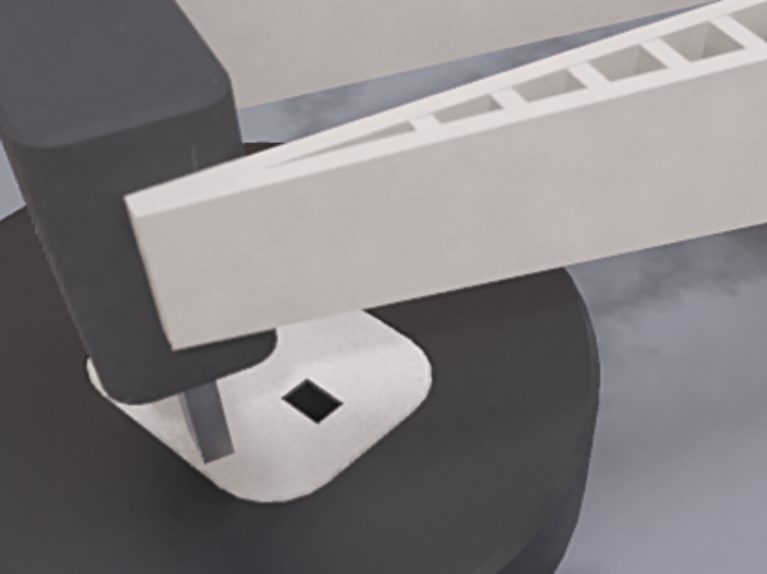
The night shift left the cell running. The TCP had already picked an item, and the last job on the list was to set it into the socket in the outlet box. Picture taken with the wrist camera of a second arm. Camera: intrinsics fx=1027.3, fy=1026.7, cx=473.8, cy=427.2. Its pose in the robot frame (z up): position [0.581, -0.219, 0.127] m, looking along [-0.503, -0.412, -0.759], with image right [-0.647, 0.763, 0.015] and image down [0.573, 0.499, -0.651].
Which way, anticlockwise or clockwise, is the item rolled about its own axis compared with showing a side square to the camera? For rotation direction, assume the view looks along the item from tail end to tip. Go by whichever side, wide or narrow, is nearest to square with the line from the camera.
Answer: Anticlockwise
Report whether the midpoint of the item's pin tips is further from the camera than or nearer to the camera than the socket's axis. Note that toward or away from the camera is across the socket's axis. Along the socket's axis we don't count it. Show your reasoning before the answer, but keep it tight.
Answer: Tip at [184, 388], socket at [258, 363]
Gap along the axis ≈ 5.0 mm
Pushed straight in, it lands at [191, 413]
Its miss has a component of 33.6 px nearer to the camera
Scale that way ≈ 5.11 px/mm
Offset = 33.6 / 5.11 = 6.6 mm
So: Nearer
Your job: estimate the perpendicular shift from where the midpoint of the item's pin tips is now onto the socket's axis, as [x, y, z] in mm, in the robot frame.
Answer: [-12.5, -0.2, 0.0]
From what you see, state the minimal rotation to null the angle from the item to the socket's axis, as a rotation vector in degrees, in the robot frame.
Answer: [0, 0, 0]
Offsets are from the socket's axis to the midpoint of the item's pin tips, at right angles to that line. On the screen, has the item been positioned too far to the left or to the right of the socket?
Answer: It has been positioned too far to the left.
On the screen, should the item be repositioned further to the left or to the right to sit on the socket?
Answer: It should be repositioned further to the right.
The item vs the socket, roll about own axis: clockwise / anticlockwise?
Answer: Clockwise
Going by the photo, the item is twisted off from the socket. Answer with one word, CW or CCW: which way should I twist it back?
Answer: CCW
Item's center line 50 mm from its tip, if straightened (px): [81, 38]
